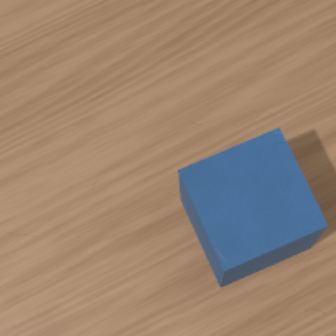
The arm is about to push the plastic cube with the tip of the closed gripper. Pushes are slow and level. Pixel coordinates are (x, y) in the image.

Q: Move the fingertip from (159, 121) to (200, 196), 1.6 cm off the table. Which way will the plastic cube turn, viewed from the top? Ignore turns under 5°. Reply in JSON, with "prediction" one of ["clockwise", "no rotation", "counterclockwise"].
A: {"prediction": "counterclockwise"}

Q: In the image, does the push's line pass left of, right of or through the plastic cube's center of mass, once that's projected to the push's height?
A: Left of it

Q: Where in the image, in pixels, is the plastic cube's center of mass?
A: (248, 211)
